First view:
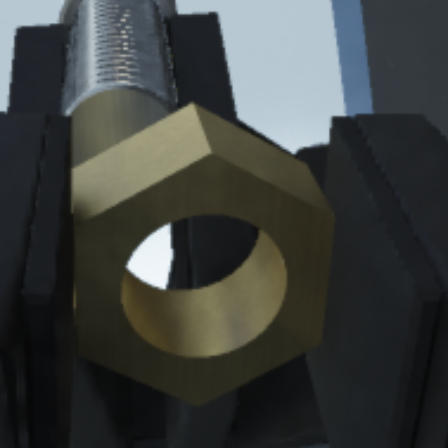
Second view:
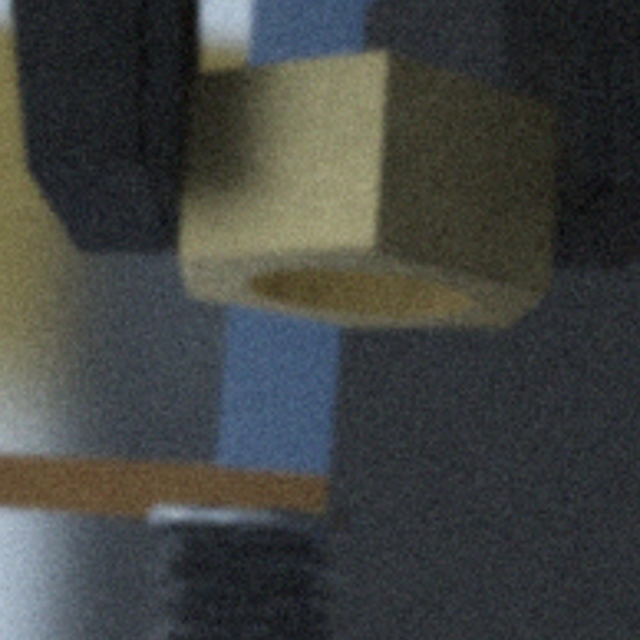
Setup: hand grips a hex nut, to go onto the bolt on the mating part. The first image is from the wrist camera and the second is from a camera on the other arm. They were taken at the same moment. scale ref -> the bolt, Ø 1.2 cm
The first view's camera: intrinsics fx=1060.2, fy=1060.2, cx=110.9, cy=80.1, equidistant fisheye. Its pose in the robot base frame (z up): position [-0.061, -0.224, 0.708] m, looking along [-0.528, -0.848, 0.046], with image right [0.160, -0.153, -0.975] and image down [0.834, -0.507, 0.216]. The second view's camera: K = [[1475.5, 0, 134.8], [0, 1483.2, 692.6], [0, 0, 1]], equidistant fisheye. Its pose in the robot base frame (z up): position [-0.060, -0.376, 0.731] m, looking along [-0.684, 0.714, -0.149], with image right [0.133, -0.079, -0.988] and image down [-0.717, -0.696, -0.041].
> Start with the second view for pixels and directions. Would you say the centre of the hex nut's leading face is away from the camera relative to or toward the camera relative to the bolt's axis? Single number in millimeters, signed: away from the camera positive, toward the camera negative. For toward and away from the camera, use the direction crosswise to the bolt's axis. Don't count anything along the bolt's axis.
-2.0

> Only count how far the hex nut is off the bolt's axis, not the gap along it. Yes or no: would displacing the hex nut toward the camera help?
No
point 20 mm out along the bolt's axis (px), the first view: (120, 250)
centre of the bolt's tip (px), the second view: (252, 509)
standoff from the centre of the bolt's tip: 11.9 mm
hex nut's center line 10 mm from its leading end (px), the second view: (370, 121)
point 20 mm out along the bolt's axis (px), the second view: (257, 160)
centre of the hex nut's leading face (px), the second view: (358, 294)
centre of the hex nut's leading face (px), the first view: (187, 226)

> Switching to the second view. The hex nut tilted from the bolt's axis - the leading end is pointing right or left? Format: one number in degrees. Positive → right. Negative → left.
-4

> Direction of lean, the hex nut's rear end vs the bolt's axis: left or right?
right
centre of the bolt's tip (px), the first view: (119, 143)

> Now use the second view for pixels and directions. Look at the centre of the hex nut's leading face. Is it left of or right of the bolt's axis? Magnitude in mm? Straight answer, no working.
right, 5.7 mm
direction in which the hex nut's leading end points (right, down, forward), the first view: [-0.06, -0.33, 0.94]
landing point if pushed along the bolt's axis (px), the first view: (179, 165)
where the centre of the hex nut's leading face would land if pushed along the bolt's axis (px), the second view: (354, 511)
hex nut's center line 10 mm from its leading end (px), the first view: (204, 287)

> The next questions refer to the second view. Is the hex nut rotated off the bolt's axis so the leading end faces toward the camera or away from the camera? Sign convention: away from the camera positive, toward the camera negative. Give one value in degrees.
-1
